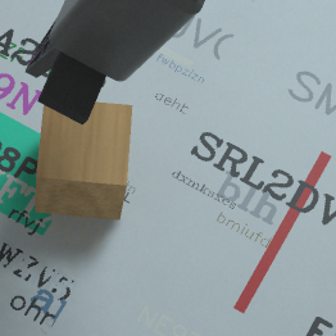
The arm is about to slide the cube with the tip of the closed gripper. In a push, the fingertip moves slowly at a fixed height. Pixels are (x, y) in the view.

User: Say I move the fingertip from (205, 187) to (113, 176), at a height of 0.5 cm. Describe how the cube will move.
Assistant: It slides along with almost no turn.
